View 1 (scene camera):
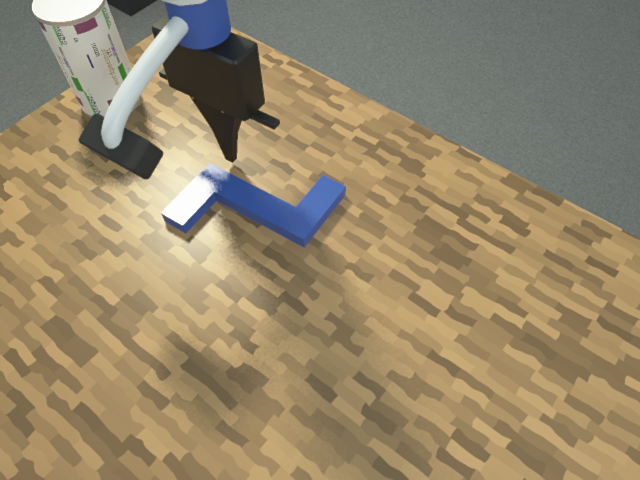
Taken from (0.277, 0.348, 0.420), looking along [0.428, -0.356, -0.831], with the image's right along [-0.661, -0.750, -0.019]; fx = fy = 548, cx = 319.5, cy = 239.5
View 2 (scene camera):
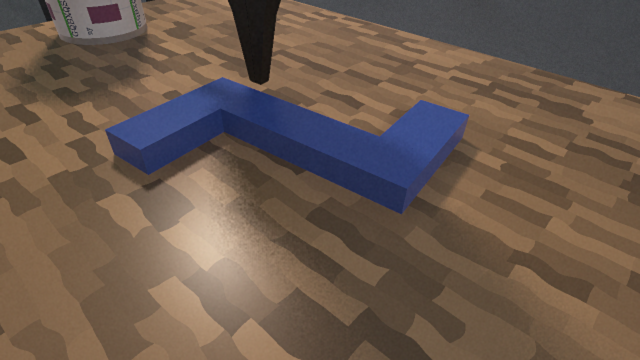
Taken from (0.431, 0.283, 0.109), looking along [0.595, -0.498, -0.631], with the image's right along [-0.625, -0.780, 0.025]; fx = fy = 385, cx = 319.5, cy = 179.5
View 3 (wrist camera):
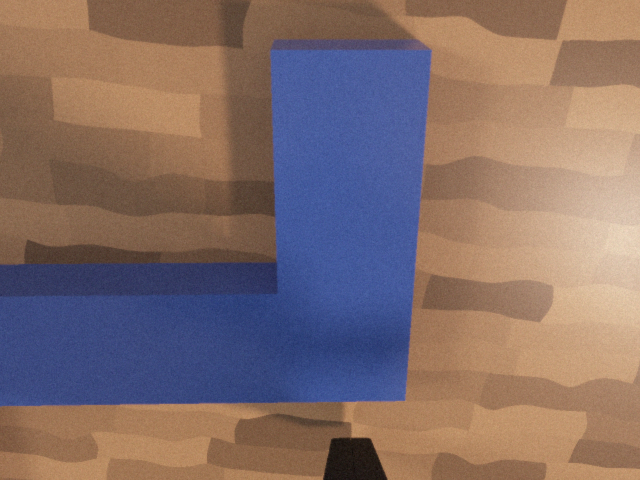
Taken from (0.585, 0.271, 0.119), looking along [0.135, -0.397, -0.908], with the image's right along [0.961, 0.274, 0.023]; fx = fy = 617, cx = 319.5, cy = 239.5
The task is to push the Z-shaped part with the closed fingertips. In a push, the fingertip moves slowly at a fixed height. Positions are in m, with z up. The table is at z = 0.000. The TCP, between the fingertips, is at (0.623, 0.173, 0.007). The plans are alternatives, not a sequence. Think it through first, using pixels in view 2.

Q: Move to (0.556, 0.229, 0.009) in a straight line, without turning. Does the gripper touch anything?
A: Path of the gripper's tip: (259, 81) to (228, 166)
Height above the table: 0.007 m to 0.009 m
After 0.019 m, a finger hits the Z-shaped part at (256, 90).
Answer: Yes

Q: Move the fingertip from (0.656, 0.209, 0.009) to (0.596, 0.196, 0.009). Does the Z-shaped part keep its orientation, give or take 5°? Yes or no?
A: Center of mass: (296, 134)
Path: (180, 75) to (248, 108)
The line of the push goes through the center of mass.
That leaves almost no lever to turn it.
Answer: Yes

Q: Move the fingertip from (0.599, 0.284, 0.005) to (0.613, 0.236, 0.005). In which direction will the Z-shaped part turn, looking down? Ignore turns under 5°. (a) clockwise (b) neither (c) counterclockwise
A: Center of mass: (296, 134)
Path: (67, 170) to (163, 124)
Looking along the push, its line passes 0.061 m left of the center of mass.
Pushing on the left turns it clockwise.
Answer: a

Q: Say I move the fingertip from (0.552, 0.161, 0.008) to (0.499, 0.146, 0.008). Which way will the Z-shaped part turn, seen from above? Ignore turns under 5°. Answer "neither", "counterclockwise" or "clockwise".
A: Center of mass: (296, 134)
Path: (353, 122) to (457, 161)
Looking along the push, its line passes 0.024 m left of the center of mass.
Pushing on the left turns it clockwise.
Answer: clockwise

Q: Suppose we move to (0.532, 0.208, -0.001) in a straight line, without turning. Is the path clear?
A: Path of the gripper's tip: (259, 81) to (301, 194)
Height above the table: 0.007 m to -0.001 m
After 0.025 m, a finger hits the Z-shaped part at (270, 95).
Answer: No
